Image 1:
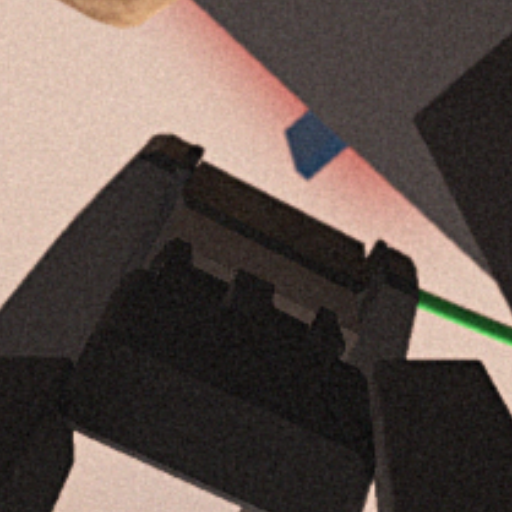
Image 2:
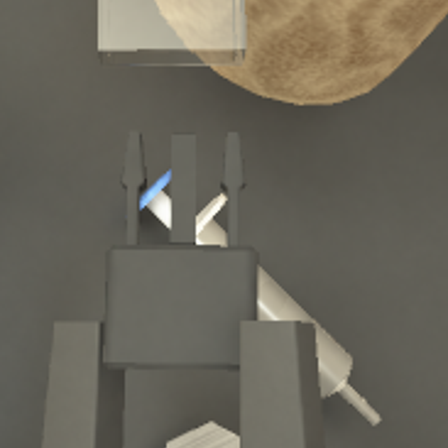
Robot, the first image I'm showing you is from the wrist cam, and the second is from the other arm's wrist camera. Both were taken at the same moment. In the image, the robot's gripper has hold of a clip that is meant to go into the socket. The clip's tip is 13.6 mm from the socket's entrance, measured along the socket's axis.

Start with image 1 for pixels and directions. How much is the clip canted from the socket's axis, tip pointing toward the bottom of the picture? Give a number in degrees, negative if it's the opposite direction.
-2
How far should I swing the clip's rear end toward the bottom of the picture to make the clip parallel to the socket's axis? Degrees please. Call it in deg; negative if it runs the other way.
-2
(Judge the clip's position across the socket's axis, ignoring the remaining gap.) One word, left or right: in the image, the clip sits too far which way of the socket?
right
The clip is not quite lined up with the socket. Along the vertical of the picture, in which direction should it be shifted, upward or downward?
Downward
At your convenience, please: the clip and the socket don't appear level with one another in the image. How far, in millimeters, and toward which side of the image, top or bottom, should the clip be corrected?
Toward the bottom, 6 mm
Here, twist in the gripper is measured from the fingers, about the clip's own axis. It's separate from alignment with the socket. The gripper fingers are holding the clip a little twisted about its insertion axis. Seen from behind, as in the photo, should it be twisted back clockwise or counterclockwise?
Counterclockwise
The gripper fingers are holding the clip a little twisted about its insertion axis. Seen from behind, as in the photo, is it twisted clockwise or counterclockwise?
Clockwise
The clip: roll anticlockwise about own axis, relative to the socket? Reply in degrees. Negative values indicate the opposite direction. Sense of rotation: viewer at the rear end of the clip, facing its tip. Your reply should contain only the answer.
1
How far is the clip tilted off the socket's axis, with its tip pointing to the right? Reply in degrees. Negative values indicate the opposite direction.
-1
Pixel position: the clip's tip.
(243, 302)
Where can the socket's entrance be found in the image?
(243, 325)
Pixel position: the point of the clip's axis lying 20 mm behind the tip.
(233, 357)
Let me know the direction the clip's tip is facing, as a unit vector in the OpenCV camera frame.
[-0.05, -0.13, 0.99]
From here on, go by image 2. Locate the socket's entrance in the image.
(172, 58)
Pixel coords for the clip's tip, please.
(184, 136)
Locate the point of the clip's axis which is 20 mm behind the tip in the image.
(182, 243)
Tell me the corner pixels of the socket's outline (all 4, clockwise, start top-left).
(107, 52), (236, 51), (234, 63), (110, 64)
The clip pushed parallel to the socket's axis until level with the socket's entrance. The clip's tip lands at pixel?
(183, 66)
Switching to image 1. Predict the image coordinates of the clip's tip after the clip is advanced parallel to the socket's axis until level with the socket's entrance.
(250, 275)
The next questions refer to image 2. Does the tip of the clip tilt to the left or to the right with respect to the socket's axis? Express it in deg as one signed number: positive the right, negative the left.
1
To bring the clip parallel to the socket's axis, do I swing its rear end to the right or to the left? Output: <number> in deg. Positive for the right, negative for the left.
1
